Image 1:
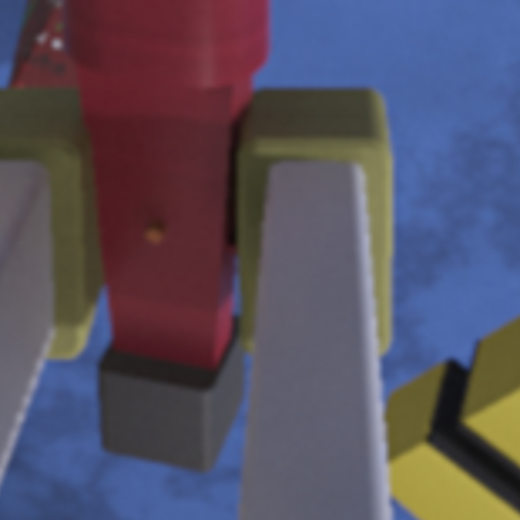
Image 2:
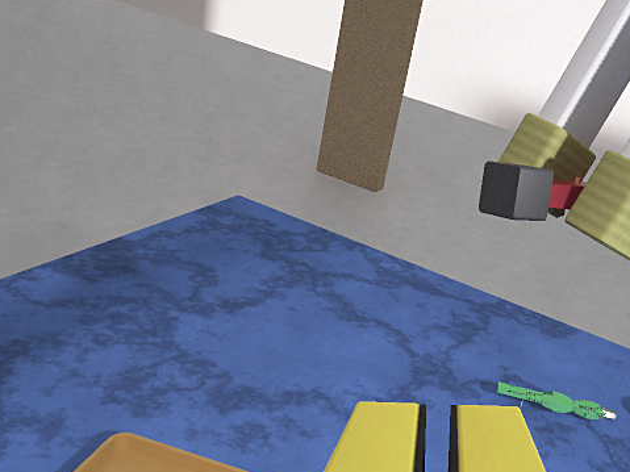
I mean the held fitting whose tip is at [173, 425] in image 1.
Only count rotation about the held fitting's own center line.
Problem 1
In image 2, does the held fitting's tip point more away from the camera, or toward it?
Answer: Toward
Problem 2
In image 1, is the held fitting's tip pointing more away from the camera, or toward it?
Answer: Away
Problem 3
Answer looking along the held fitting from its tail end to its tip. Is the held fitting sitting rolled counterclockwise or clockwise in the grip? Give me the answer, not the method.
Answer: Clockwise
